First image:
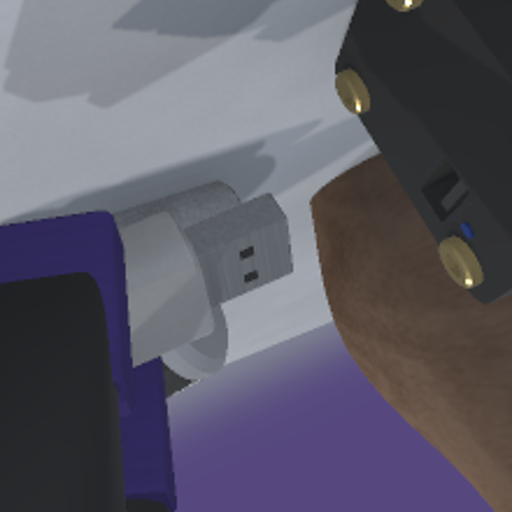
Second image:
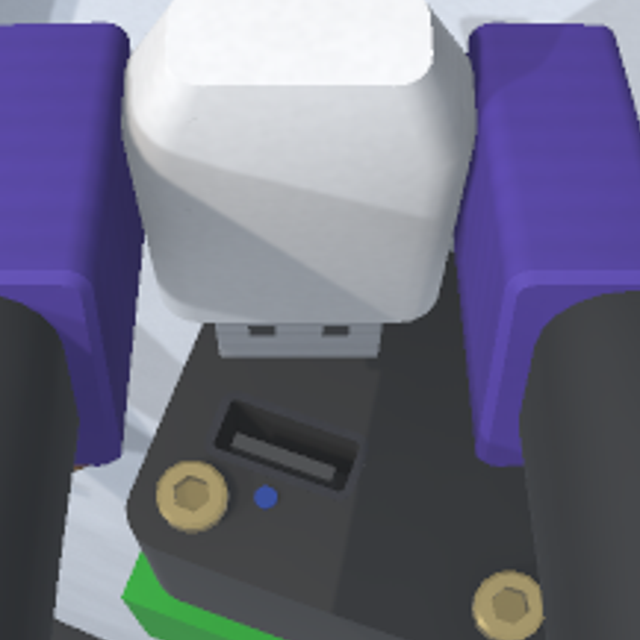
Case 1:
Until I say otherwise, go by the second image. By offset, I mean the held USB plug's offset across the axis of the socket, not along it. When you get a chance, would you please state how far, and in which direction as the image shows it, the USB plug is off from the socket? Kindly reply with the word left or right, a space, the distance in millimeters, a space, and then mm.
right 1 mm

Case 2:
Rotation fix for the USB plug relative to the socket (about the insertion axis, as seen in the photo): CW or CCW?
CW

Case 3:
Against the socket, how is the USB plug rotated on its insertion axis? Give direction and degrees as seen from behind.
Anticlockwise 20°

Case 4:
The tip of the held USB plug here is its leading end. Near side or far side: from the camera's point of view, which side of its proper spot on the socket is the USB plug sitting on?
Far side

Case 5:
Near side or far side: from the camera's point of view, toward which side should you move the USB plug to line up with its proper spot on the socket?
Near side
